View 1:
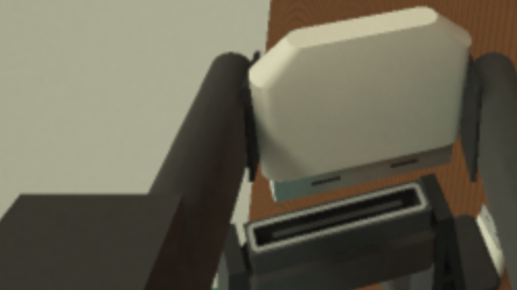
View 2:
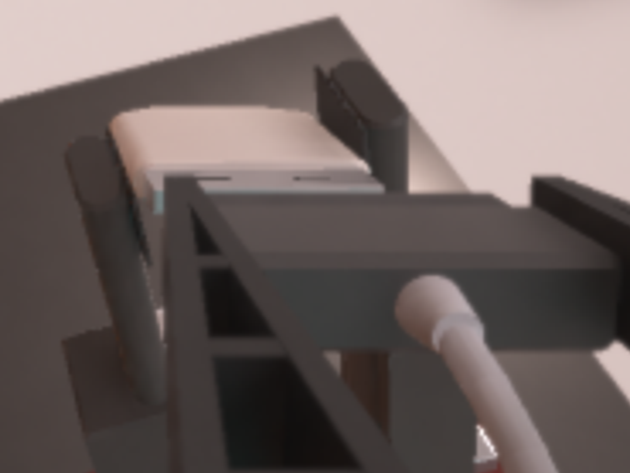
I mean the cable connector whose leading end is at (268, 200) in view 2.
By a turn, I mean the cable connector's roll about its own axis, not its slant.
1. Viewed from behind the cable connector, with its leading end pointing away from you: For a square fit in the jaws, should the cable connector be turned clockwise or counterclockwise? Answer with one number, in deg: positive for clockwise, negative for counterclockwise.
16.7
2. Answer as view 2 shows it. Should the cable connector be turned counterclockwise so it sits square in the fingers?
Yes
